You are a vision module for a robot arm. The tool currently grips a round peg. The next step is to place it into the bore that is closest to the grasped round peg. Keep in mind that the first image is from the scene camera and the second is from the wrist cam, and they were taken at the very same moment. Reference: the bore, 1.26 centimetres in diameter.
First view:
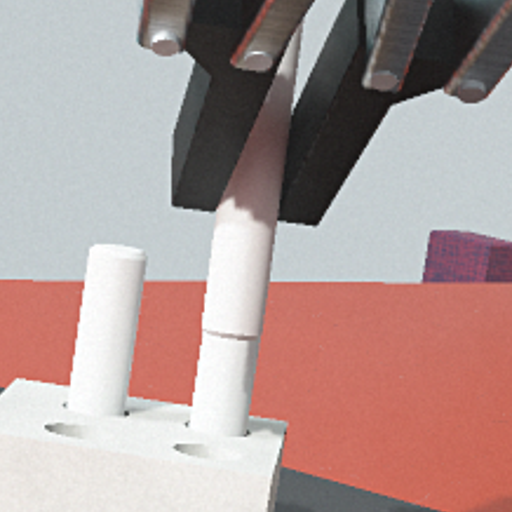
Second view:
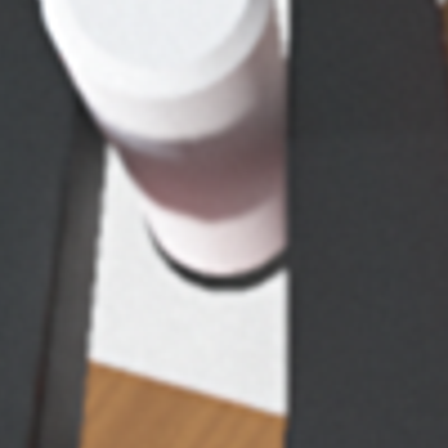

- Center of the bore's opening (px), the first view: (207, 451)
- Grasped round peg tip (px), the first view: (231, 337)
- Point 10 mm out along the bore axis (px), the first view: (215, 397)
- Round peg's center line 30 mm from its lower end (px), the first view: (253, 169)
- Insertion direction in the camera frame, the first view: [-0.17, 0.97, 0.15]
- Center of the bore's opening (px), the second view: (226, 207)
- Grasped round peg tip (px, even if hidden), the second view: (224, 192)
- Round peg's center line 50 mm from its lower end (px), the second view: (169, 17)
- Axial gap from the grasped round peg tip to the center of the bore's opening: 21.4 mm
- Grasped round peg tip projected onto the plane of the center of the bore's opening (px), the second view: (238, 221)
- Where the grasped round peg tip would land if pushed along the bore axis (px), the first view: (213, 453)

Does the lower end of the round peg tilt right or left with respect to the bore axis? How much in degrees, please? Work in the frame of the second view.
Right, 0.4°

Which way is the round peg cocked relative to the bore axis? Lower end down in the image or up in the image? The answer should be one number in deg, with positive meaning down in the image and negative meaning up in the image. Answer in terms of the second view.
3.8

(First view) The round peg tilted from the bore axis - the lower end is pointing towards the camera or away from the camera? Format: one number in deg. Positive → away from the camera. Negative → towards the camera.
-3.7

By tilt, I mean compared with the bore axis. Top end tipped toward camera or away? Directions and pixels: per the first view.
away
